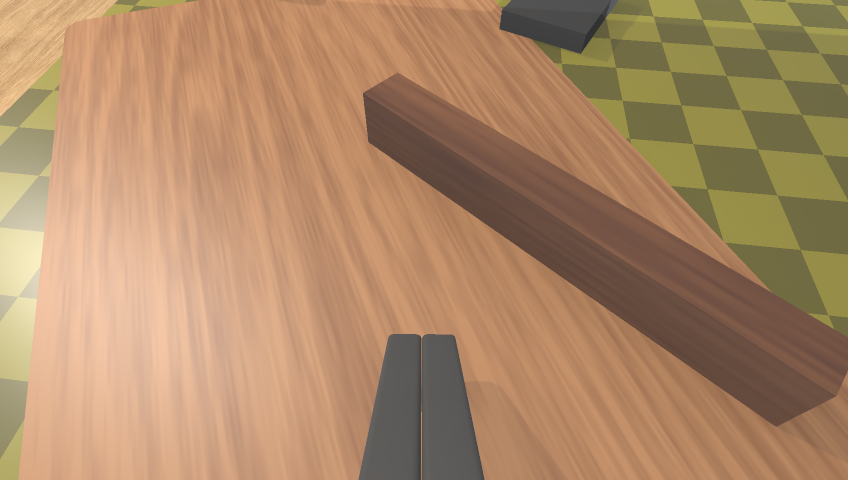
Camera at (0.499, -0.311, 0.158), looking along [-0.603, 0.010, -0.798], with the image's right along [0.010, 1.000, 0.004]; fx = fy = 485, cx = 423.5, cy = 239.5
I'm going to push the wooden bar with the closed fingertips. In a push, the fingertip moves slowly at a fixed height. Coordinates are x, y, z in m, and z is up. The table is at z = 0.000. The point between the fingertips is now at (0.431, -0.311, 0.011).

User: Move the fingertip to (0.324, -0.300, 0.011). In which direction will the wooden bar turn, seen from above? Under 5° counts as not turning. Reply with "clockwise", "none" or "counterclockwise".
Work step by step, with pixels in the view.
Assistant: The push goes from (421, 348) to (443, 129).
In the view, it goes mostly up.
The center of mass is at (553, 218). Projected to the push's height, it's at (551, 222).
The push's line passes left of the center of mass.
Pushing up, left of the center of mass, turns it clockwise.
Answer: clockwise
